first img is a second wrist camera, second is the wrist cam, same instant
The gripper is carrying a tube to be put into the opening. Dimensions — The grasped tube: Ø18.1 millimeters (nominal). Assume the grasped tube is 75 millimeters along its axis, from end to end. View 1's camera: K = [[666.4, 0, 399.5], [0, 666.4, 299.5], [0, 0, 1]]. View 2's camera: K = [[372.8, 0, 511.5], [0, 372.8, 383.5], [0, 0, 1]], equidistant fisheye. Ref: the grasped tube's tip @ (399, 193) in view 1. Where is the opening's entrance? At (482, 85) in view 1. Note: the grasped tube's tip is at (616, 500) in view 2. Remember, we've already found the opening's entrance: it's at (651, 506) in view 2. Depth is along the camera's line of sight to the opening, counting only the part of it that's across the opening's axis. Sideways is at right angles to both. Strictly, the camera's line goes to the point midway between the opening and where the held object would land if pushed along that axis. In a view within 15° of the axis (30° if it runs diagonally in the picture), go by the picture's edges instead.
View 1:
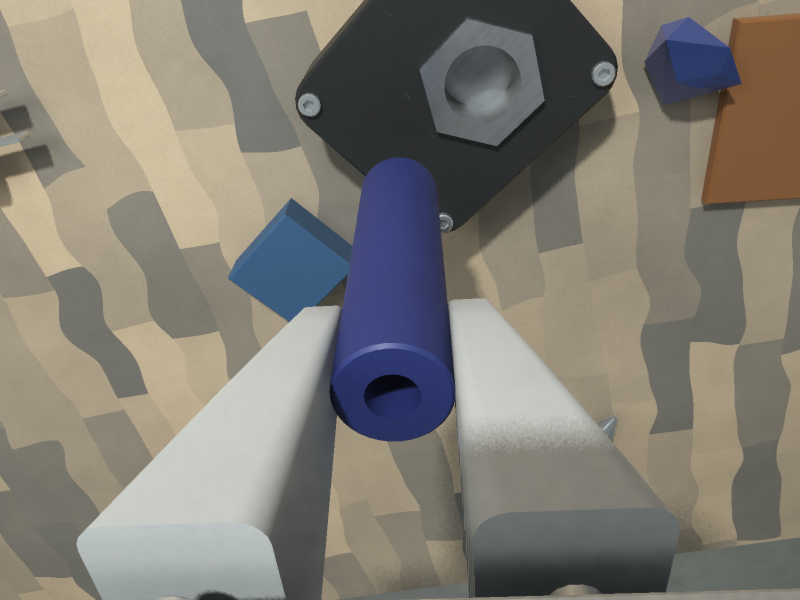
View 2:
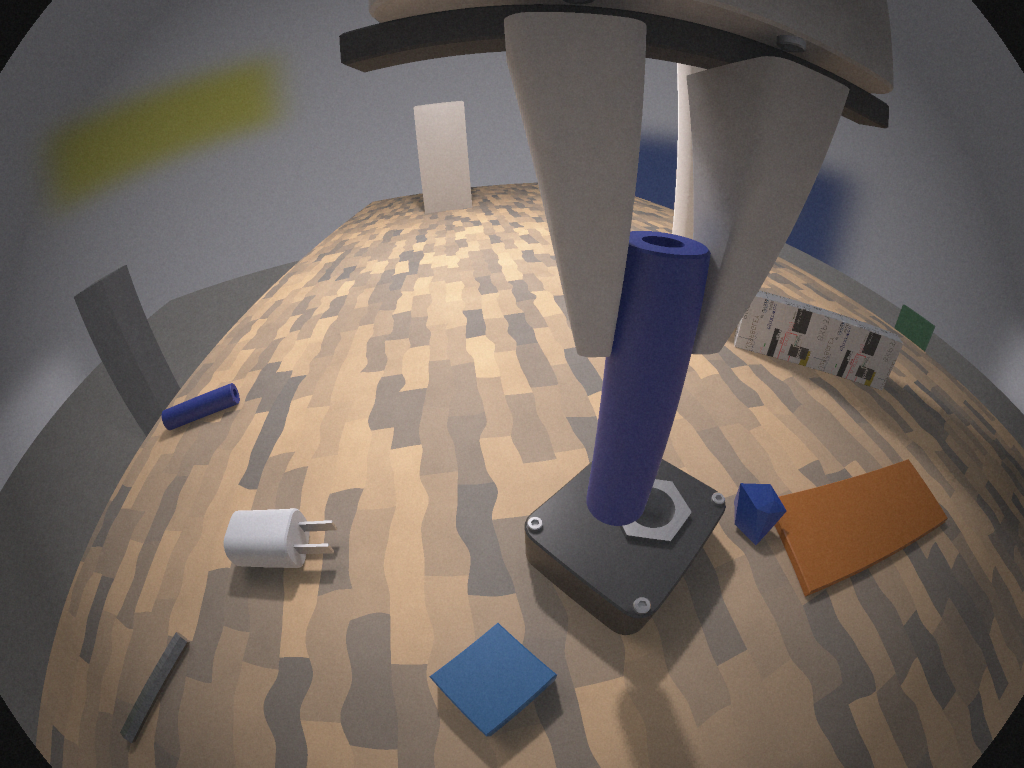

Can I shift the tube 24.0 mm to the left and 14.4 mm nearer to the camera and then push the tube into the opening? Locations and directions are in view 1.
No. That move goes the wrong way. Move the tube 24.0 mm to the right and 14.4 mm nearer to the camera. Then guide it straight in.
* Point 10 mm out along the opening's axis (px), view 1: (486, 95)
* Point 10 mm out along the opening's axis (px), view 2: (657, 491)
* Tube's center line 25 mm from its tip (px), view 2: (630, 442)
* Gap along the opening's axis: 30.3 mm
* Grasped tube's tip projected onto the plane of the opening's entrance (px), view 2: (602, 548)
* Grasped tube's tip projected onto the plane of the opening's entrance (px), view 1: (401, 151)
